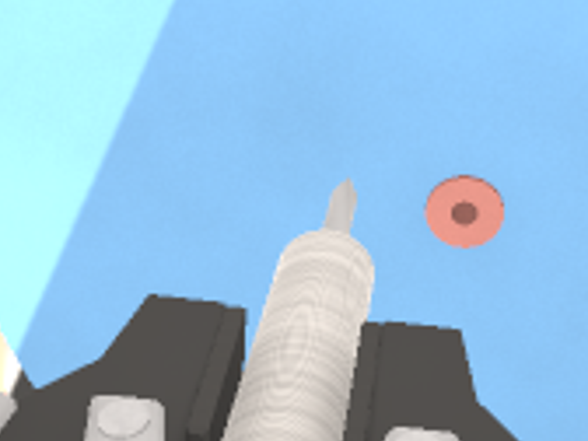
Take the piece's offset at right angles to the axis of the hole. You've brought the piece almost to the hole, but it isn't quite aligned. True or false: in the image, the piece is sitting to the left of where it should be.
True
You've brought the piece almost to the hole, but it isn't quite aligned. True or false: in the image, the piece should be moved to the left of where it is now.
False
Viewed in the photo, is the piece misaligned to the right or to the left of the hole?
Left
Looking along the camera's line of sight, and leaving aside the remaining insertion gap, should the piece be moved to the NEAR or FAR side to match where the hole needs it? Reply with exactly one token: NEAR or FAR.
FAR
